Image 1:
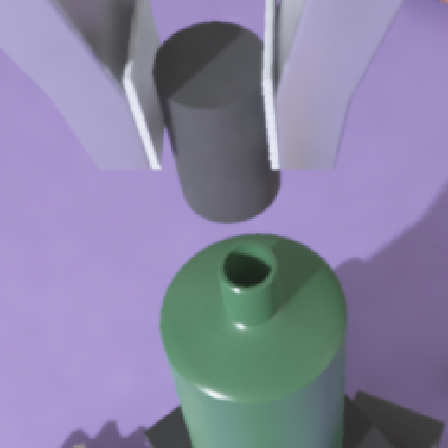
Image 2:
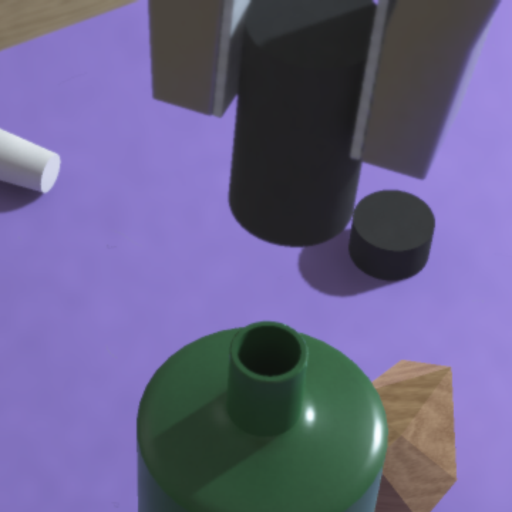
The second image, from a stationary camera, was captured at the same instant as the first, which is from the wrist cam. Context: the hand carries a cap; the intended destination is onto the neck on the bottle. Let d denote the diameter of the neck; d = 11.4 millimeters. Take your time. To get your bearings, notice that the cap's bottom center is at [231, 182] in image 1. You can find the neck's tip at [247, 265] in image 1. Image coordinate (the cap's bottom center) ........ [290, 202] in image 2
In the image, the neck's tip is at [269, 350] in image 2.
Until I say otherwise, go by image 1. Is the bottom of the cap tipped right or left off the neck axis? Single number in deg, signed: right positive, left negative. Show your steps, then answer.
Bottom at [231, 182]
30 mm back along its center line: [210, 63]
If it were straight, that would be at [215, 58]
The difference has a component of 5.2 px left
At about 7.16 px/mm, that's 5.2 / 7.16 = 0.7 mm
Its upper end leans asin(0.7 / 30) = 1° that way, so its bottom points right
Final answer: 1

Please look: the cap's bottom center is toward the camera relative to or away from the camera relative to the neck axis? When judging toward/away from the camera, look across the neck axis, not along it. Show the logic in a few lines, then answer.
Image 1: bottom at [231, 182], neck at [247, 265]
Image 2: bottom at [290, 202], neck at [269, 350]
Let g be the gap along the axis, d the offset away from image 1's camera, and s the offset to the right in image 1
s ≈ -0.9 mm
In image 1 it looks 13.9 mm out along the axis: 0.51 g + 0.86 d = 13.9
In image 2 it looks 19.5 mm out along the axis: 0.61 g - 0.79 d + 0.09 s = 19.5
Solving: g = 30.0 mm, d = -1.6 mm
Final answer: Toward

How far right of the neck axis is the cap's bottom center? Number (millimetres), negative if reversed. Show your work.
Bottom at [231, 182], neck at [247, 265]
Gap along the axis ≈ 30.0 mm
Pushed straight on, it lands at [244, 273]
Its miss has a component of 4.6 px left
Scale that way ≈ 5.28 px/mm
Offset = 4.6 / 5.28 = 0.9 mm
Final answer: -0.9
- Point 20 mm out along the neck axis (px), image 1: [240, 207]
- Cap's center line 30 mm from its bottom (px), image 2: [315, 22]
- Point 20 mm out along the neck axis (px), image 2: [277, 260]
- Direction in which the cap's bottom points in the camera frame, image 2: [-0.05, 0.63, 0.78]
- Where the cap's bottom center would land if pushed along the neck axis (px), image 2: [277, 343]

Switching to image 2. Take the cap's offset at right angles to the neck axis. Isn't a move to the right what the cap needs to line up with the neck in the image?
No

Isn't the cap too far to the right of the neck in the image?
Yes
